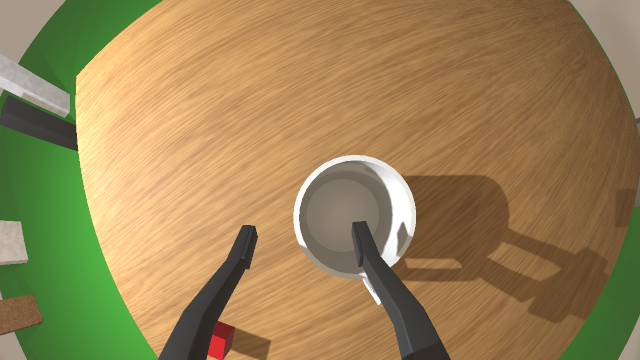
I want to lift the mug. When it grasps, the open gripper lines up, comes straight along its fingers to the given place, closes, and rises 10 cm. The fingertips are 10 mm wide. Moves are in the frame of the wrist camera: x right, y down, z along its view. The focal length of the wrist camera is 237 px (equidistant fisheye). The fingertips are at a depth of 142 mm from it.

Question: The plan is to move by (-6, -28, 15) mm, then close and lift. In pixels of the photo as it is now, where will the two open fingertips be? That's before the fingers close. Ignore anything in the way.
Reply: (253, 185) and (339, 182)

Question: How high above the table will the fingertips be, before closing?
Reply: 77 mm

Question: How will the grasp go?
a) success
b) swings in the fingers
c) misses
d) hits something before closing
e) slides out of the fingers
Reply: a
